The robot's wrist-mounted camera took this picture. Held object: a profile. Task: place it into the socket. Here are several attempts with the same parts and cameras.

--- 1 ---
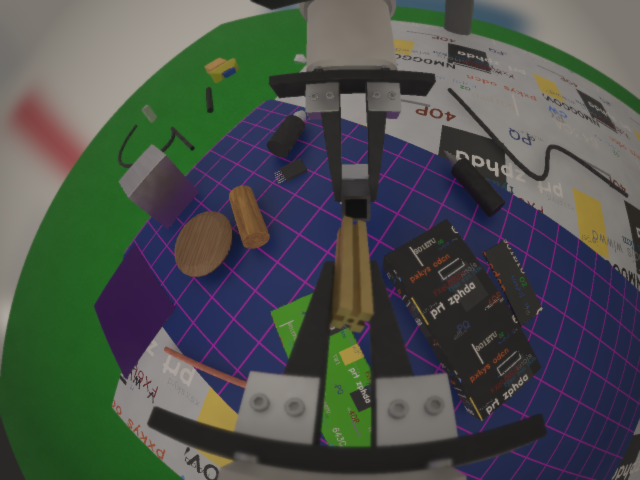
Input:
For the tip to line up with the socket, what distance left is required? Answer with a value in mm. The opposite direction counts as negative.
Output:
-2.4

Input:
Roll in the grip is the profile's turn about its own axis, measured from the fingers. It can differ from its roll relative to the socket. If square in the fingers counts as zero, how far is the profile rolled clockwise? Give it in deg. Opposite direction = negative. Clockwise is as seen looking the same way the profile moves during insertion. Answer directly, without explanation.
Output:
21

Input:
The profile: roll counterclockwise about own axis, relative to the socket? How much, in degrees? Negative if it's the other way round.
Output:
-21

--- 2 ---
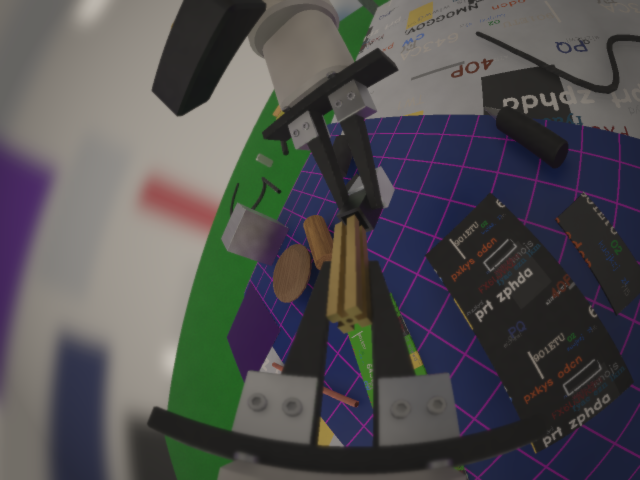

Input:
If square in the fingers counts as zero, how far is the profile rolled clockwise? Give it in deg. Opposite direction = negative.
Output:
-30

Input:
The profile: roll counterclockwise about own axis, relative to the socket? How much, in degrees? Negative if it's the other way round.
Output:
-1

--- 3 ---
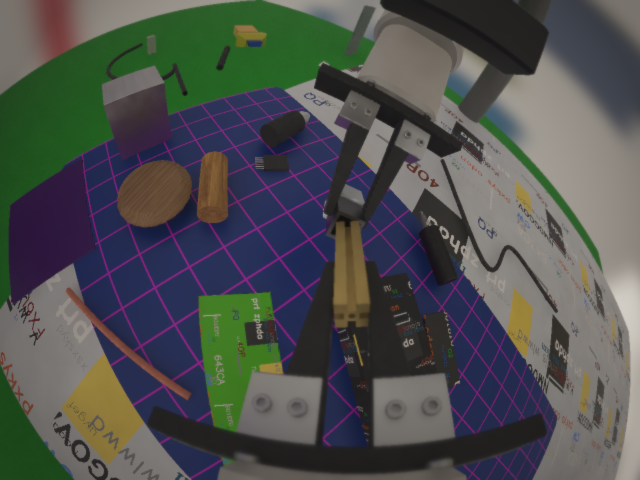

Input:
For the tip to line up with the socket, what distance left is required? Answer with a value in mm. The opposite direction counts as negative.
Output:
0.9

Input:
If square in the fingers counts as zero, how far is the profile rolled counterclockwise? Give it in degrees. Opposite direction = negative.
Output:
0

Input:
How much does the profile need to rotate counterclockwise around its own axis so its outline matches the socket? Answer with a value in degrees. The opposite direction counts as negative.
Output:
-29

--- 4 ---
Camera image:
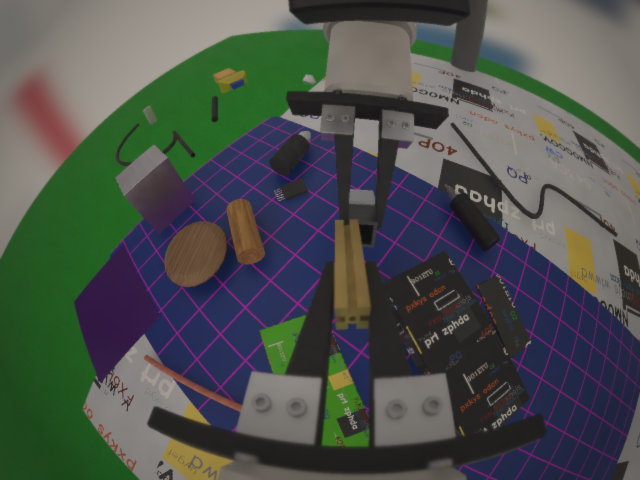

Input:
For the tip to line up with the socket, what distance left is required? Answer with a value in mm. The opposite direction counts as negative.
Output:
-6.8

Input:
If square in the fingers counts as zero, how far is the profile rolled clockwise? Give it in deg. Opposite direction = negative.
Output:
0

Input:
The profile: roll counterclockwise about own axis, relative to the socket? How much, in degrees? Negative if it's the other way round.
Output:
6

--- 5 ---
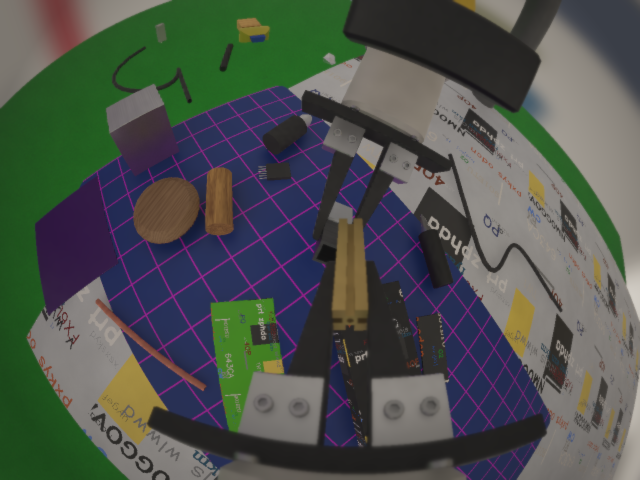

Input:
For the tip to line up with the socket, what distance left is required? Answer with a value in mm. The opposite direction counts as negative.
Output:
8.8

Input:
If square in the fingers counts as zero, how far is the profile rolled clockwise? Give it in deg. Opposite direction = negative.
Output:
1

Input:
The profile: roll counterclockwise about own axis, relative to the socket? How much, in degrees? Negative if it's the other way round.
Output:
25

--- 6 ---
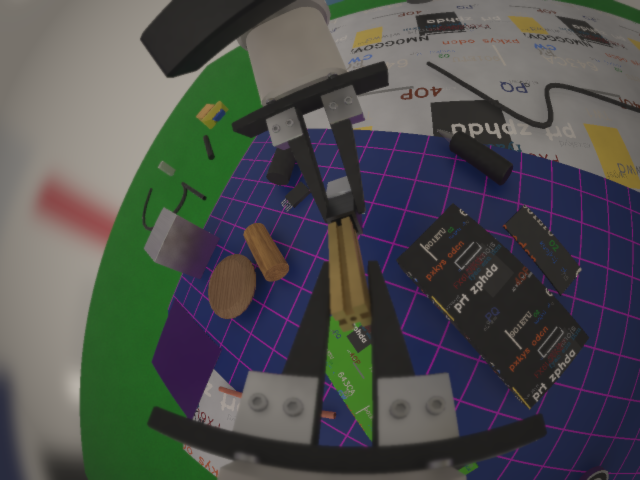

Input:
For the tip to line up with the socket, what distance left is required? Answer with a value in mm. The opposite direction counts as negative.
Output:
-0.9

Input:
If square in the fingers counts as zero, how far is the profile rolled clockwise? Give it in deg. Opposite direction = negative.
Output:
-19

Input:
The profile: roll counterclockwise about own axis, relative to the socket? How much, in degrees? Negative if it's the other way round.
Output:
1

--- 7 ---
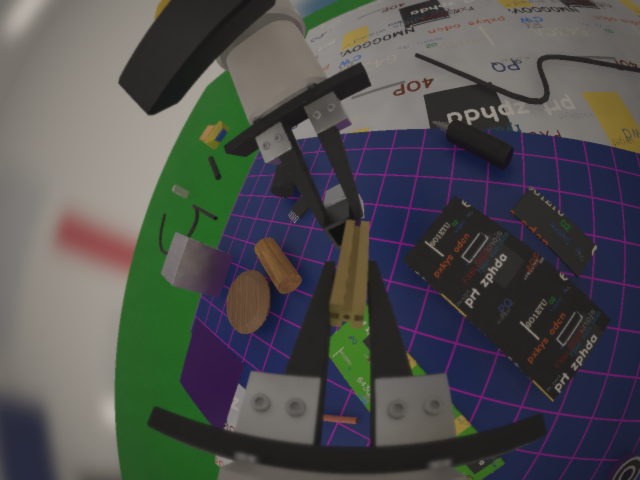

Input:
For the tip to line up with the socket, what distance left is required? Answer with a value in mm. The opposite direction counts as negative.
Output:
6.6

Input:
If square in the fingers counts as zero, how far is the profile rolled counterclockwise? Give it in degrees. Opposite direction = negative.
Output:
-4

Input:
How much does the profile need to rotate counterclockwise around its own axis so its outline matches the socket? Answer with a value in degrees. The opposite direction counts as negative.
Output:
30

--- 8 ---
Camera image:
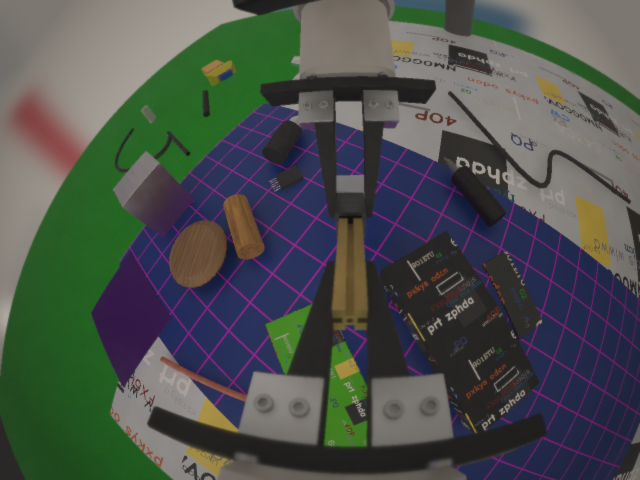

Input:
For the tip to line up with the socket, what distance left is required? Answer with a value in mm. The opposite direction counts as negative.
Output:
0.0

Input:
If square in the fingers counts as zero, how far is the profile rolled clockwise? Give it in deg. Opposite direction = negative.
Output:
0

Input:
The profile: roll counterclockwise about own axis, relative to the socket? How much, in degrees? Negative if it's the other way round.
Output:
0
